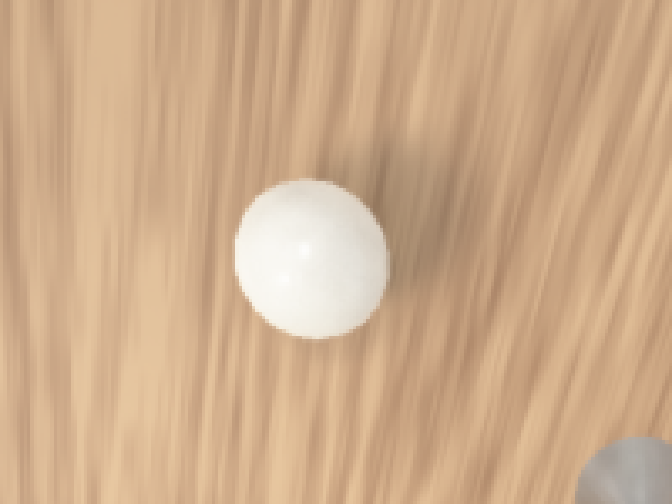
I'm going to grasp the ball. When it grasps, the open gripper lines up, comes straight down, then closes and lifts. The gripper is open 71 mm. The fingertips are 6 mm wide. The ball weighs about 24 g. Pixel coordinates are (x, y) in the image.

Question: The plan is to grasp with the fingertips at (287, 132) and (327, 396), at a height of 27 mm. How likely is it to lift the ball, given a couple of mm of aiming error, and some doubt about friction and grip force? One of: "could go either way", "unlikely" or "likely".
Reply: could go either way
